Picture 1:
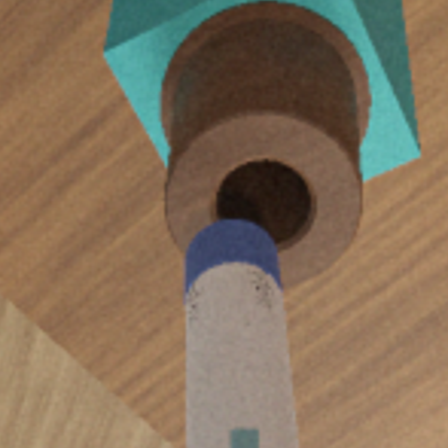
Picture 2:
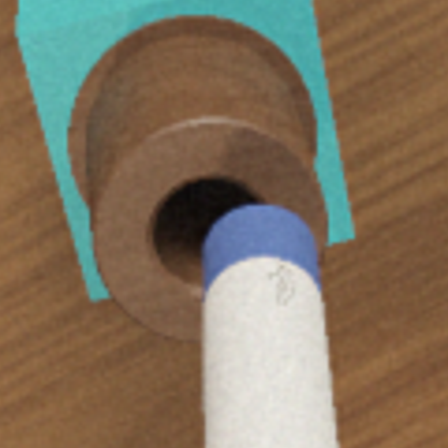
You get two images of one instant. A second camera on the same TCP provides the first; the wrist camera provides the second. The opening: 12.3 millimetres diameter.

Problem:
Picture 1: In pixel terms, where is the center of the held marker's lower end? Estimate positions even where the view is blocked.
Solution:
[231, 259]
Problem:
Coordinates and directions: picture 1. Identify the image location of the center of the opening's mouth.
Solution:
[263, 206]
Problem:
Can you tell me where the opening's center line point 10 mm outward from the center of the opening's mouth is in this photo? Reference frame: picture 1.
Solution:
[262, 247]
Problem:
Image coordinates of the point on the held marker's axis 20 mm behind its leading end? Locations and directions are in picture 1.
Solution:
[236, 339]
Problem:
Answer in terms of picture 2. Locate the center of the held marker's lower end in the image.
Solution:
[259, 253]
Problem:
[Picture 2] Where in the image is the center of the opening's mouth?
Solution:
[210, 236]
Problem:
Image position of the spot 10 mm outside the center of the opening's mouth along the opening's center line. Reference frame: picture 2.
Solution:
[218, 276]
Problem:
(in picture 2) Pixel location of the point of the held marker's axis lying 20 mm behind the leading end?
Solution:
[265, 351]
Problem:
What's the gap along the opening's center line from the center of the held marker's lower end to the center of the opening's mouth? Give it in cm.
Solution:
0.84 cm
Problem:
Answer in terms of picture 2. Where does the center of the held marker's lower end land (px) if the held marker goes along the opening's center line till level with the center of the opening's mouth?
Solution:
[251, 221]
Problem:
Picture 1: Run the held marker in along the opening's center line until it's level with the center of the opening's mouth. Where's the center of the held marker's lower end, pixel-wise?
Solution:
[232, 225]
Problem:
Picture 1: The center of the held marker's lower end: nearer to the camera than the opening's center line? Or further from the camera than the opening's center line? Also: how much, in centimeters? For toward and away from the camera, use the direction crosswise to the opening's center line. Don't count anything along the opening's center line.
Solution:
0.27 cm further
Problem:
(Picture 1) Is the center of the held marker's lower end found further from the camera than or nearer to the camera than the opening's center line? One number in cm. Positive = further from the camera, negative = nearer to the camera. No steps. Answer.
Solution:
0.27
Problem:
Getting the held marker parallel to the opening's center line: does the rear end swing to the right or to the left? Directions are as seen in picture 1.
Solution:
left
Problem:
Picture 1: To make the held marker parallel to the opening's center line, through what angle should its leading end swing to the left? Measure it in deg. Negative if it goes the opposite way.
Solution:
-2.8
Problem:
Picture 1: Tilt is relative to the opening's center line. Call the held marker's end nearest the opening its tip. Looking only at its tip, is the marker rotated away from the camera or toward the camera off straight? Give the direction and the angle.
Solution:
Away from the camera, 4.4°
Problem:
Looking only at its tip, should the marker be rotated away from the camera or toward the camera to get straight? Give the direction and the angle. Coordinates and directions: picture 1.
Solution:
Toward the camera, 4.4°
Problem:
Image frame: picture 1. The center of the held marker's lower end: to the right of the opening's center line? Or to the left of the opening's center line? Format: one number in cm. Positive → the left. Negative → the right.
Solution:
0.38
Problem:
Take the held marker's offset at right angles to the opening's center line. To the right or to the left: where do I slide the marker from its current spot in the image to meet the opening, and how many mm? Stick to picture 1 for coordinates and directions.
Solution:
To the right, 3.8 mm
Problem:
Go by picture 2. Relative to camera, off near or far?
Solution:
Near
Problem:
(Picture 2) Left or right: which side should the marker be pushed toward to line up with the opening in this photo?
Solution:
left
